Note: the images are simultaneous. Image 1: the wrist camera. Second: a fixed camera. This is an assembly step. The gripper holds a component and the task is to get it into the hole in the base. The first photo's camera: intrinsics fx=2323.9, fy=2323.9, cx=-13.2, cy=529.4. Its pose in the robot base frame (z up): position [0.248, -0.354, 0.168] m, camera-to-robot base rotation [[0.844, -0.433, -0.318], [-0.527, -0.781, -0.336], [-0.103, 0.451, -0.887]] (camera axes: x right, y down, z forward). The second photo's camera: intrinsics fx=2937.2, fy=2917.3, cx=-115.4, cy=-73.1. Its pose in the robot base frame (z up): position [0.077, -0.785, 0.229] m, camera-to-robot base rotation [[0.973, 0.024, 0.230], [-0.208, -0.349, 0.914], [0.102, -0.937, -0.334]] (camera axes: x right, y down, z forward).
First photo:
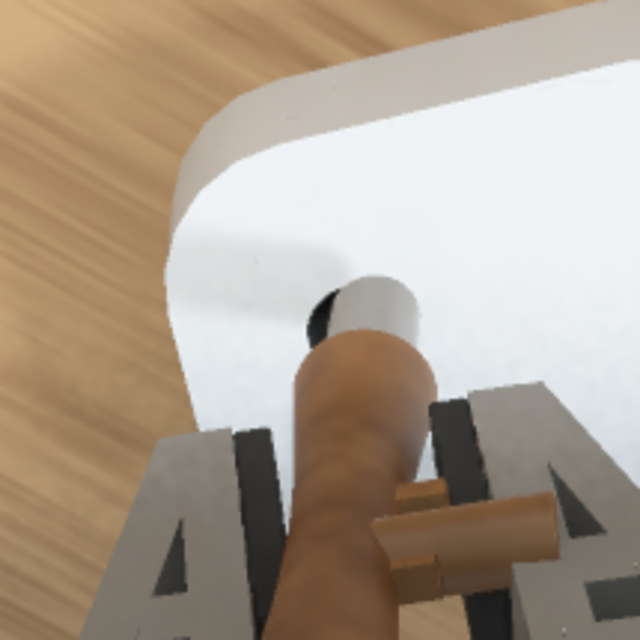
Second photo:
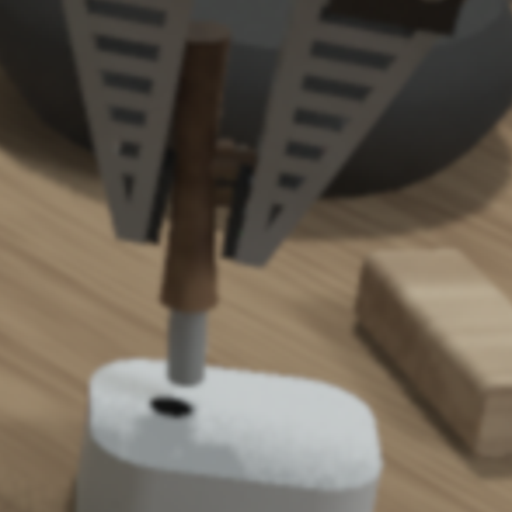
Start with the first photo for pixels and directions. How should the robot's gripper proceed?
Tilt the component's tail end 6° right, pivoting on its tip. Move the component 1.5 mm left and 2.5 mm away from the camera. Then slide it straight in.

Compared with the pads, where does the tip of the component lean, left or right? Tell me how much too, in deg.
8° right
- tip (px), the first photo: (375, 314)
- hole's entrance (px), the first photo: (355, 330)
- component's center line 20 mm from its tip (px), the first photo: (358, 441)
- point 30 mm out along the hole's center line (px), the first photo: (375, 523)
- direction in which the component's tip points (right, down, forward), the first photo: [0.20, -0.46, 0.87]
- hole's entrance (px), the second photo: (171, 406)
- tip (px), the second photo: (185, 378)
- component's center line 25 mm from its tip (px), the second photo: (191, 230)
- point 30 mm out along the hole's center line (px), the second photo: (198, 230)
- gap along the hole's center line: 3.8 mm
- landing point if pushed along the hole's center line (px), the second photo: (181, 400)
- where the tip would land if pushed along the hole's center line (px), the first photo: (373, 294)

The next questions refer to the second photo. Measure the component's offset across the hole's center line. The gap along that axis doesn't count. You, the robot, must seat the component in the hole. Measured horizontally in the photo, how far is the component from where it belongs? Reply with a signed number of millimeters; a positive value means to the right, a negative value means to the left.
+1.5 mm
